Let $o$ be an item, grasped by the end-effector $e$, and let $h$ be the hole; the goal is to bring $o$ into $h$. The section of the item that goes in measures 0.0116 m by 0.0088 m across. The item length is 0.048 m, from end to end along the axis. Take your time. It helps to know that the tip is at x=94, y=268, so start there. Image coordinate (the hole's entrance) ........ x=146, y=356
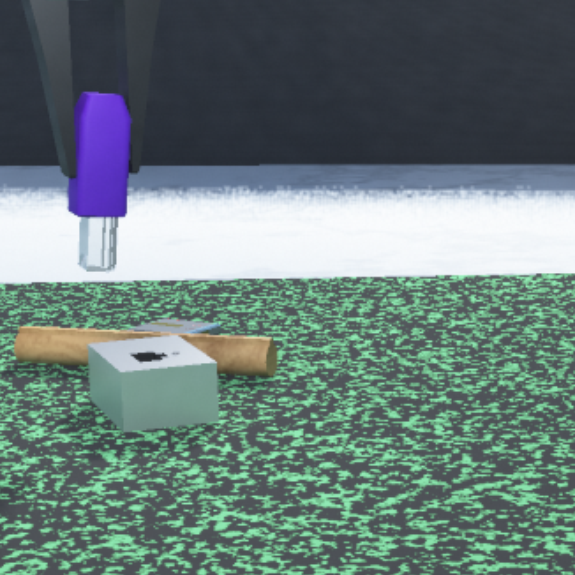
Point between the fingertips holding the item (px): x=100, y=174
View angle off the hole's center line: 78 degrees
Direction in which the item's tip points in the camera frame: [-0.05, 0.98, 0.21]
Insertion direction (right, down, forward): [0.05, 0.97, 0.23]
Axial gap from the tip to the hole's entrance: 25 mm
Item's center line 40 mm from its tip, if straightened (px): x=85, y=122
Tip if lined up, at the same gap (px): x=142, y=268
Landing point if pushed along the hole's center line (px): x=99, y=356
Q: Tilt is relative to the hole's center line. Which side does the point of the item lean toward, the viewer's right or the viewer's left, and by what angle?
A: The viewer's left, 6°
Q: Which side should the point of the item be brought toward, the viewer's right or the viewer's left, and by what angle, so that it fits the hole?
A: The viewer's right, 6°
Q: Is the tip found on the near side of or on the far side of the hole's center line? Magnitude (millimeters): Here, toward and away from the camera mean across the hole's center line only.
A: Unclear from this view: somewhere between 2 mm to the far side and 12 mm to the far side. I'd look again from closer, or from another side.
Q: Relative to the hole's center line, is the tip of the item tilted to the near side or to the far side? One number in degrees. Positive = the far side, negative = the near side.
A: -1
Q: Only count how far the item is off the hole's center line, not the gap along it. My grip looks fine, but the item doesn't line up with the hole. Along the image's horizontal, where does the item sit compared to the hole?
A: To the left of it.
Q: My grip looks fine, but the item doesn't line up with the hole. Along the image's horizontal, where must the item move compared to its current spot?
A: To the right of it.
